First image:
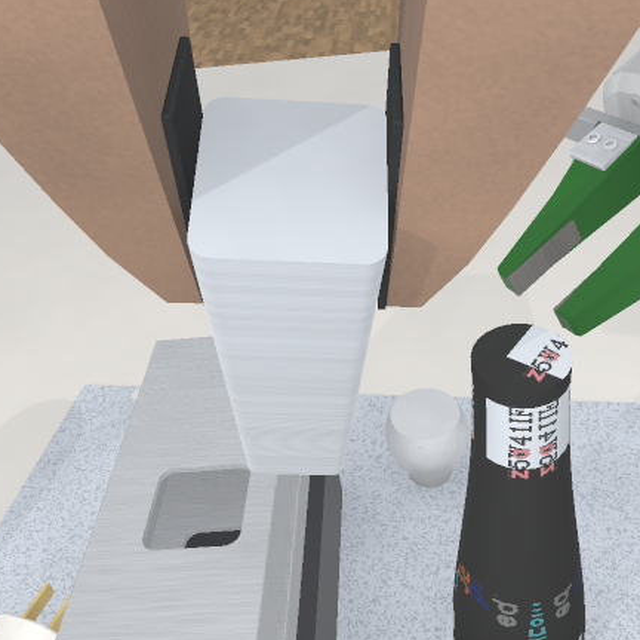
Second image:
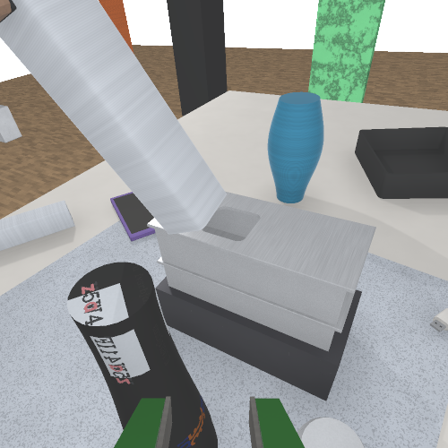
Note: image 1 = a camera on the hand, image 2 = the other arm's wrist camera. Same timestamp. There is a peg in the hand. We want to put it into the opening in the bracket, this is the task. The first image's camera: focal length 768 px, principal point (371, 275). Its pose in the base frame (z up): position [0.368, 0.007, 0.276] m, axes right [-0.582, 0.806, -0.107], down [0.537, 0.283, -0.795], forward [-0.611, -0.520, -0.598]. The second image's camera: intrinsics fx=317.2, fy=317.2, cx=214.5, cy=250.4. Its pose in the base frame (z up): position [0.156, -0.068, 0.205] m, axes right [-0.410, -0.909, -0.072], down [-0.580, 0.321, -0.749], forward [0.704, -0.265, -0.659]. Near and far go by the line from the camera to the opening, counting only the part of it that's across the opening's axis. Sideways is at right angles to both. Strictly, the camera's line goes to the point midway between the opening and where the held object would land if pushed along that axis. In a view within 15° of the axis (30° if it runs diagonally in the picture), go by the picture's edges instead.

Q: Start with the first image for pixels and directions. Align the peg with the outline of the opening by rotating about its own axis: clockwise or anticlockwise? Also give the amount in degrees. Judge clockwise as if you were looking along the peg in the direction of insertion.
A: 0 degrees
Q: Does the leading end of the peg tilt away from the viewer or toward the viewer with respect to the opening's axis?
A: Away
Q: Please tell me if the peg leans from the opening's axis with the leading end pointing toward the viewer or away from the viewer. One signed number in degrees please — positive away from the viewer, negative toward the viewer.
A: 28
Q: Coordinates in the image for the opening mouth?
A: (198, 505)
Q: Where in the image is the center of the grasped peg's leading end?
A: (297, 427)
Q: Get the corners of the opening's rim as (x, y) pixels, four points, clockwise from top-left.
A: (161, 469), (252, 463), (238, 545), (138, 551)
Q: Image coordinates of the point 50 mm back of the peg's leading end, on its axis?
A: (296, 362)
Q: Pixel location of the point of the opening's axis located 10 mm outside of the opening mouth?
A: (189, 483)
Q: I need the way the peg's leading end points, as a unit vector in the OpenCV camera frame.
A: [-0.08, 0.45, 0.89]
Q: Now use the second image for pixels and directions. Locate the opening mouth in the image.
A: (230, 222)
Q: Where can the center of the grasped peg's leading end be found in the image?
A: (196, 213)
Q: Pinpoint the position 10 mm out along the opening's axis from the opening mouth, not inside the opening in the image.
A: (230, 208)
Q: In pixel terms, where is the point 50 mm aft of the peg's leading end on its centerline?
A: (125, 119)
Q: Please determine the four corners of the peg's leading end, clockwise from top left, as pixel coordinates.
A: (191, 200), (228, 191), (202, 230), (166, 234)
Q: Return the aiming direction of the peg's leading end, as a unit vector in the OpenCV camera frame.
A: [0.53, 0.68, 0.51]
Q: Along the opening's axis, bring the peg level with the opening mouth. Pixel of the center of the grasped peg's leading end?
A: (202, 258)
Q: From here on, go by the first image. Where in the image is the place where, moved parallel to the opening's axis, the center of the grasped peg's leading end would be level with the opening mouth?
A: (313, 493)
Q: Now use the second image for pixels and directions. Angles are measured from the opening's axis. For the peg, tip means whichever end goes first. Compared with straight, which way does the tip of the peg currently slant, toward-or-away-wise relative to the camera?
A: Toward the camera
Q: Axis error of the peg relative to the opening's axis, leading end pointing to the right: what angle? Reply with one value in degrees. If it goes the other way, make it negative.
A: 28
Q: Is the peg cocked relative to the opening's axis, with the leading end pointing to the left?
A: No
